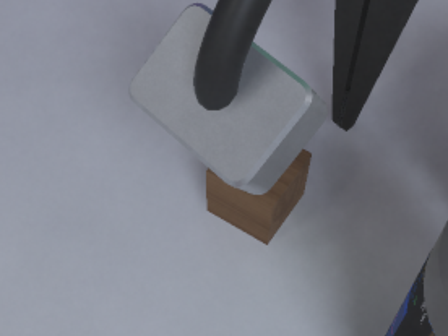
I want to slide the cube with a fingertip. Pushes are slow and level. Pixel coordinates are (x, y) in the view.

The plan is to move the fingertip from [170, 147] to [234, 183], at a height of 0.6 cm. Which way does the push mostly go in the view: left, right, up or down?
right

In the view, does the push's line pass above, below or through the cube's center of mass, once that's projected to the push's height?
Through it

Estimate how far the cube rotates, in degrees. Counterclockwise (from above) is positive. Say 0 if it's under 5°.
0
